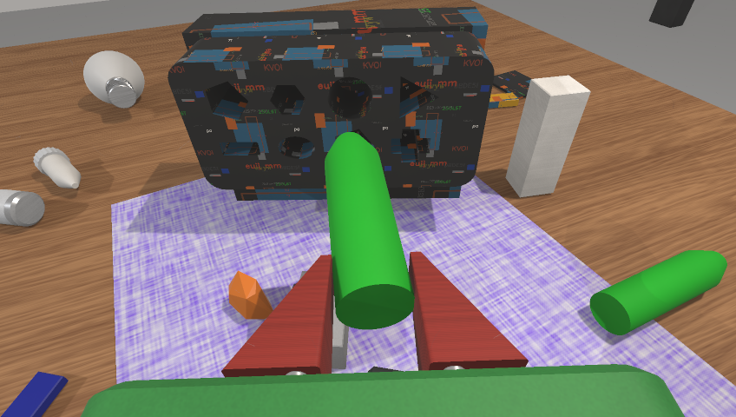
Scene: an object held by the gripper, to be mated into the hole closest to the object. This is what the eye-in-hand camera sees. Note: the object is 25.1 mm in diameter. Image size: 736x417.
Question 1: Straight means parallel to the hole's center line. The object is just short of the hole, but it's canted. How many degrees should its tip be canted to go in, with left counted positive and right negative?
-8°
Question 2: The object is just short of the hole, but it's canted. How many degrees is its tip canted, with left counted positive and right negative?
+8°
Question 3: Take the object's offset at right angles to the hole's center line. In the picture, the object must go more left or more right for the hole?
More left
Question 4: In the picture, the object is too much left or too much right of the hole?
Too much right
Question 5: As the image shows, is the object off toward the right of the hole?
Yes
